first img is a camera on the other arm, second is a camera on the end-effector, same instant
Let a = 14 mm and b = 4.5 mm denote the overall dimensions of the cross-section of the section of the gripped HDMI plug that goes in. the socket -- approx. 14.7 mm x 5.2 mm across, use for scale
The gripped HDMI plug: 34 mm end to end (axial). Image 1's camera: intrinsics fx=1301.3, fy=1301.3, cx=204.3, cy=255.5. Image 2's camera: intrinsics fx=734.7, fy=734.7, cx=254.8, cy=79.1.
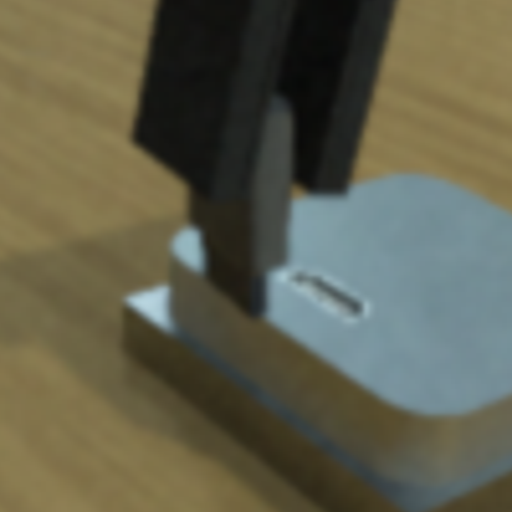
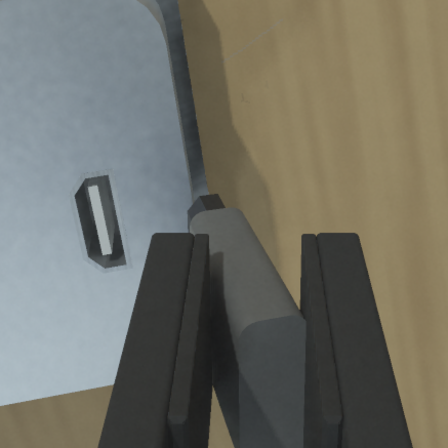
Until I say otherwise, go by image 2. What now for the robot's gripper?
Tilt the gripped HDMI plug's rear end 9° left, pivoting on its tip. Roll it 7° counterclockwise, as seen from its rear end. Move the gripped HDMI plug 14.8 mm left and 1.9 mm towards the camera. Then slide it straight in.
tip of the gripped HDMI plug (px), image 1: [239, 294]
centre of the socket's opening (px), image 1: [327, 293]
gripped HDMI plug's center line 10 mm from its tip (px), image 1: [237, 237]
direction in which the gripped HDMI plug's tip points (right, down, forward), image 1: [0.03, 0.84, 0.54]
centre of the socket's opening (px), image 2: [99, 223]
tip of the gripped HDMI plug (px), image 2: [203, 238]
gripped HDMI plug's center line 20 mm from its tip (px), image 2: [239, 319]
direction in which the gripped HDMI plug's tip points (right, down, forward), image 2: [-0.28, -0.28, 0.92]
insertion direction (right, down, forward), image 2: [-0.13, -0.31, 0.94]
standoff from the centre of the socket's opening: 1.4 mm
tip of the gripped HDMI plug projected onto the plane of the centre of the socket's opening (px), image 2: [202, 233]
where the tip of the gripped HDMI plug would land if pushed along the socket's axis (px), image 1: [238, 302]
